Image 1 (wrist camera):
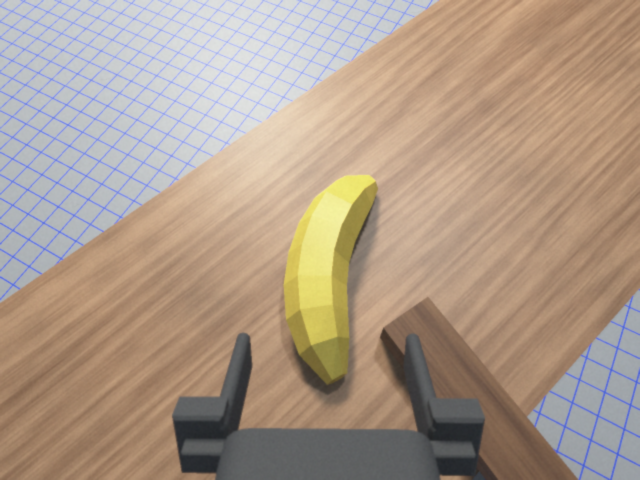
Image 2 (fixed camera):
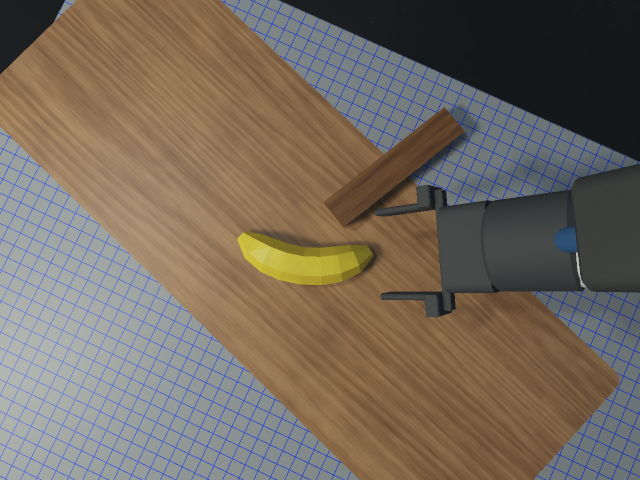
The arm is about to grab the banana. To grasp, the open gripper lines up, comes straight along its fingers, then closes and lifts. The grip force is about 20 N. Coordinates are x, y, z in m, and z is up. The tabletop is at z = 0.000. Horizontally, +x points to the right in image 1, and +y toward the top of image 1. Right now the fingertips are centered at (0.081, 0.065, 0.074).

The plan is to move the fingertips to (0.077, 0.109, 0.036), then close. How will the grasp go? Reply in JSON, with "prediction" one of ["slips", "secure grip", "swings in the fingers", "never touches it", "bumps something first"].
{"prediction": "never touches it"}

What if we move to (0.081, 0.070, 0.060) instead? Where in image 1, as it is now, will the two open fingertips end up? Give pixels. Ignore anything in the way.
(257, 344) and (398, 345)

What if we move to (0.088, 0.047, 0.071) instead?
(268, 397) and (424, 398)

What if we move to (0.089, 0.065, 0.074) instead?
(271, 350) and (423, 351)

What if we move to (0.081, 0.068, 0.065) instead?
(255, 347) and (400, 348)

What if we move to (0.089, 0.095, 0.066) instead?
(277, 285) and (414, 285)

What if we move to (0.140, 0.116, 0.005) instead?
(378, 287) and (484, 288)

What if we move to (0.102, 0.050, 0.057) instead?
(305, 394) and (451, 396)
